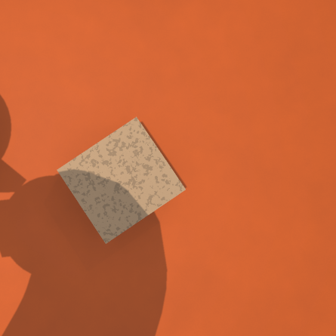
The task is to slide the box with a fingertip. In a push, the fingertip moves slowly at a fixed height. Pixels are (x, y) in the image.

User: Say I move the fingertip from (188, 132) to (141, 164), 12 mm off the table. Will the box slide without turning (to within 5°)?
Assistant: Yes

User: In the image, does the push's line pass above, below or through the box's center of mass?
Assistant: Through it
